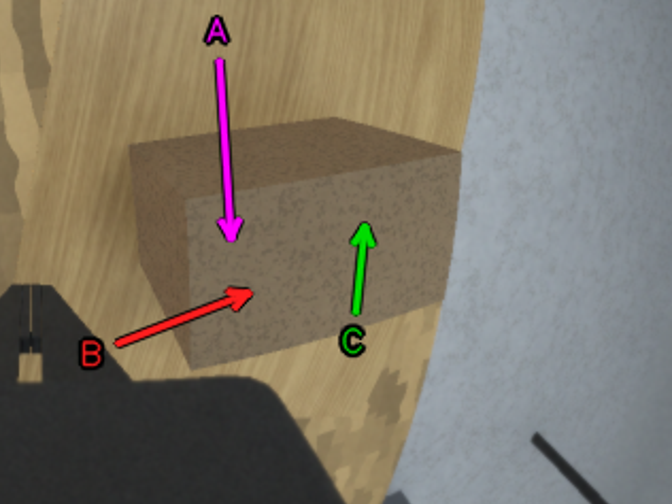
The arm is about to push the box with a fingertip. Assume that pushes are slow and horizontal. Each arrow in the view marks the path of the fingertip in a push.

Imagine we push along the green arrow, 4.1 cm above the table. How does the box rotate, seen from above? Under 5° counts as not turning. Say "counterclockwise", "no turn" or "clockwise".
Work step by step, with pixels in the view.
The push goes from (355, 312) to (364, 226).
In the view, it goes mostly up.
The center of mass is at (285, 217). Projected to the push's height, it's at (281, 214).
The push's line passes right of the center of mass.
Pushing up, right of the center of mass, turns it counterclockwise.
Answer: counterclockwise
